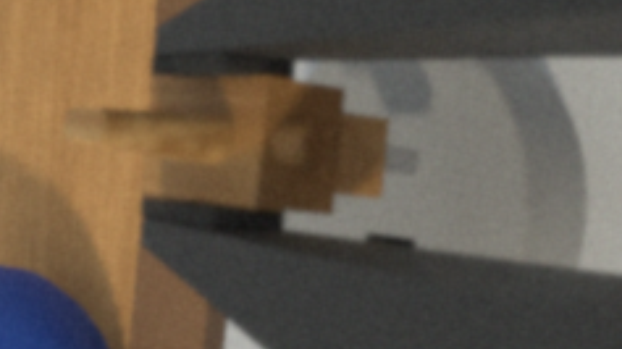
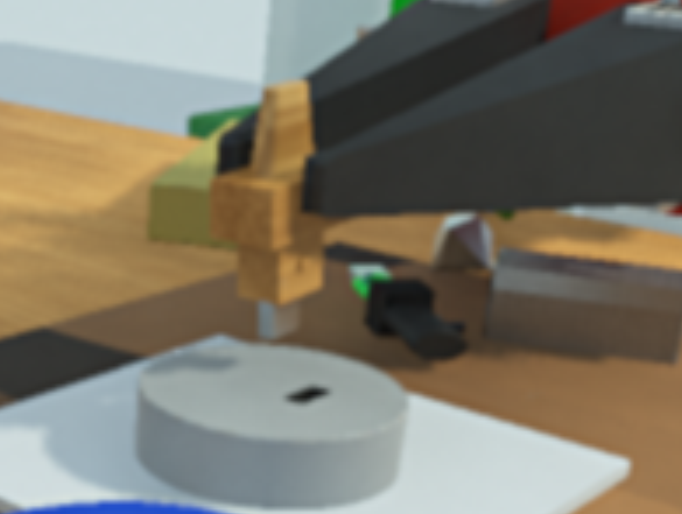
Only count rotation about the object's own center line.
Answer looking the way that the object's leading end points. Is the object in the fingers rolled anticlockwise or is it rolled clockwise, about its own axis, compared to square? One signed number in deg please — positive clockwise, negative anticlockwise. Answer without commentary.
0
